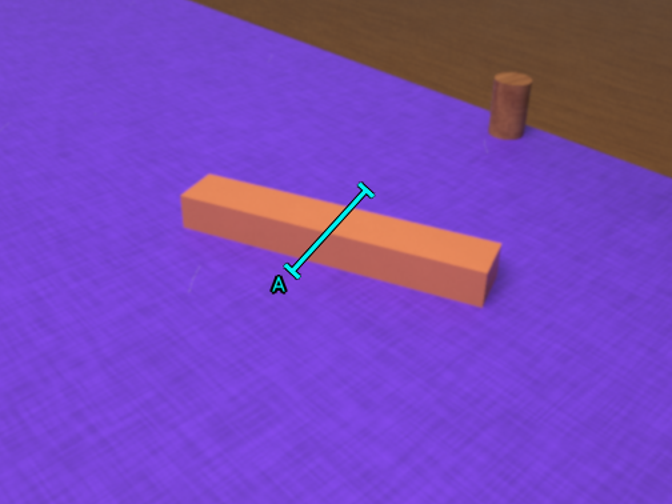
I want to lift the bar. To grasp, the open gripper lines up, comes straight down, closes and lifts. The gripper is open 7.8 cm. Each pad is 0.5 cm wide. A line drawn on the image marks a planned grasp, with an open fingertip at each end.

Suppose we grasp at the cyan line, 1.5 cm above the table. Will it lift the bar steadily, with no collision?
Yes.
